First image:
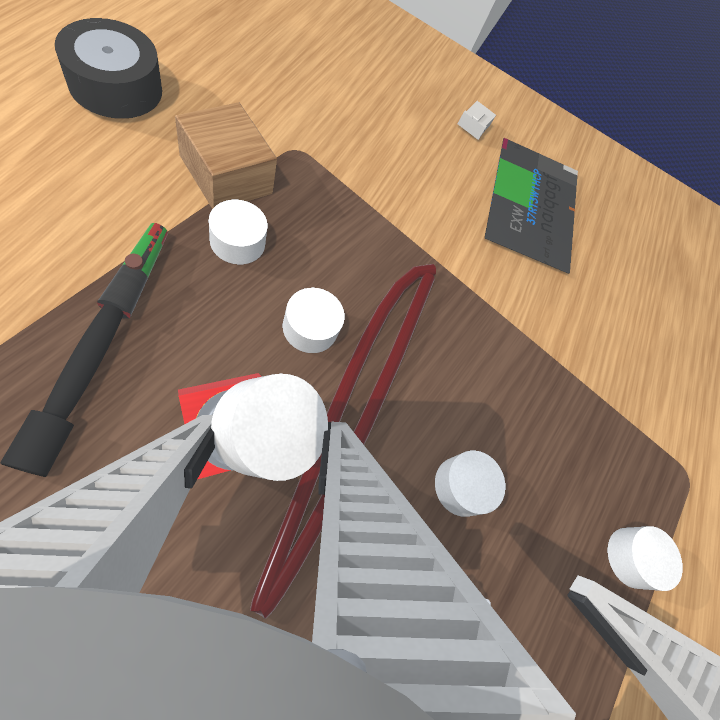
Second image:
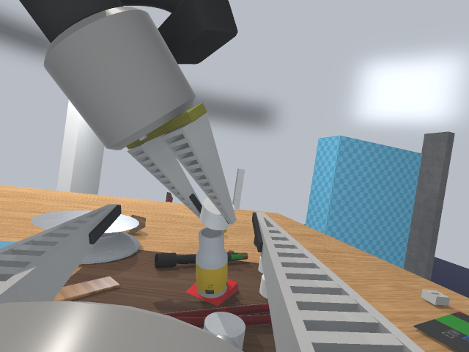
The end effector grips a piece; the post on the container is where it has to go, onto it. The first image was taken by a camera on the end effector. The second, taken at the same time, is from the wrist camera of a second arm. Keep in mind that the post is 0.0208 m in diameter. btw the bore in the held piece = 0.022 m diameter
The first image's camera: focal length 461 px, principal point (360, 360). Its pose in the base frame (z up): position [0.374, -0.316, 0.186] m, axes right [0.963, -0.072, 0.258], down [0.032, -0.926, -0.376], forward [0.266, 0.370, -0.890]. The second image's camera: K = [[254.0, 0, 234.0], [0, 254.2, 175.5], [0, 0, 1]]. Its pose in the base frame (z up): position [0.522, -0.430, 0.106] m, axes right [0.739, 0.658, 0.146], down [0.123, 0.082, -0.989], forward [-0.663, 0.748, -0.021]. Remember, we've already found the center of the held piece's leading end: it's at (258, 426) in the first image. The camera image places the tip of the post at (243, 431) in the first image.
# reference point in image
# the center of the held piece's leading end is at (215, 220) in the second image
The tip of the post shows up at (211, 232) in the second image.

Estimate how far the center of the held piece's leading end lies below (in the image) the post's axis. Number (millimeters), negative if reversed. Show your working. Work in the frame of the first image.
Leading end at (258, 426), post at (243, 431)
Gap along the axis ≈ 10.9 mm
Pushed straight on, it lands at (253, 425)
Its miss has a component of 5.6 px up in the image
Scale that way ≈ 3.59 px/mm
Offset = 5.6 / 3.59 = 1.6 mm
Answer: -1.6

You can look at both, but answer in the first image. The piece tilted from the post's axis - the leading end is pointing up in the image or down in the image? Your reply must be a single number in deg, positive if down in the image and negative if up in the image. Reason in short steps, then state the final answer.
Leading end at (258, 426)
10 mm back along its center line: (275, 426)
If it were straight, that would be at (263, 427)
The difference has a component of 0.8 px up in the image
At about 4.18 px/mm, that's 0.8 / 4.18 = 0.2 mm
Its back end leans asin(0.2 / 10) = 1° that way, so its leading end points down in the image
Answer: 1

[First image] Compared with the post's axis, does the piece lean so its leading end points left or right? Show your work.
Leading end at (258, 426)
10 mm back along its center line: (275, 426)
If it were straight, that would be at (263, 427)
The difference has a component of 12.1 px right
At about 4.17 px/mm, that's 12.1 / 4.17 = 2.9 mm
Its back end leans asin(2.9 / 10) = 17° that way, so its leading end points left
Answer: Left
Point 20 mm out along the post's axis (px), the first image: (251, 433)
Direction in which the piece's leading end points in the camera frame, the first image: [-0.59, 0.12, 0.80]
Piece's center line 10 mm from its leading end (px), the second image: (217, 209)
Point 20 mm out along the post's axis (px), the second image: (211, 209)
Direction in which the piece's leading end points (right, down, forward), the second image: [-0.24, 0.87, 0.43]
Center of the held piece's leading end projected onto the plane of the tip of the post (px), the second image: (215, 232)

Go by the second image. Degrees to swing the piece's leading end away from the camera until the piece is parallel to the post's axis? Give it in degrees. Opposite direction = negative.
-12

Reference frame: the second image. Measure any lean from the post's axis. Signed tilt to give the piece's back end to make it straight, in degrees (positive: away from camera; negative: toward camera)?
+12°

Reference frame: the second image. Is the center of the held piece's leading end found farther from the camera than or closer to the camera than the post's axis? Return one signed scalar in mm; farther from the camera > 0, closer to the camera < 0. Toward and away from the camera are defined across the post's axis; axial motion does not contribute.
-0.9
